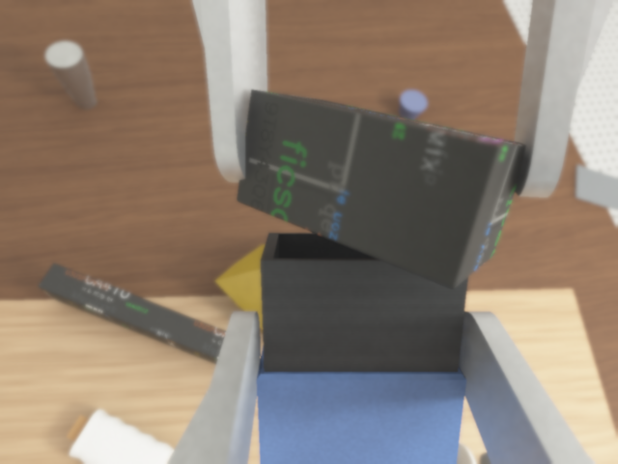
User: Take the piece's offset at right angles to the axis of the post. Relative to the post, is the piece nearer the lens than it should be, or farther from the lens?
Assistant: Nearer
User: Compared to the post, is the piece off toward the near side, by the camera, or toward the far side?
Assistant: Toward the near side, 3.7 mm.
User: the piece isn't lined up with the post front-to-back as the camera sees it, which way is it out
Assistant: forward, toward the camera
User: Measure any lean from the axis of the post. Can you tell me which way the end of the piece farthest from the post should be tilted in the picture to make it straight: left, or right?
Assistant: Left
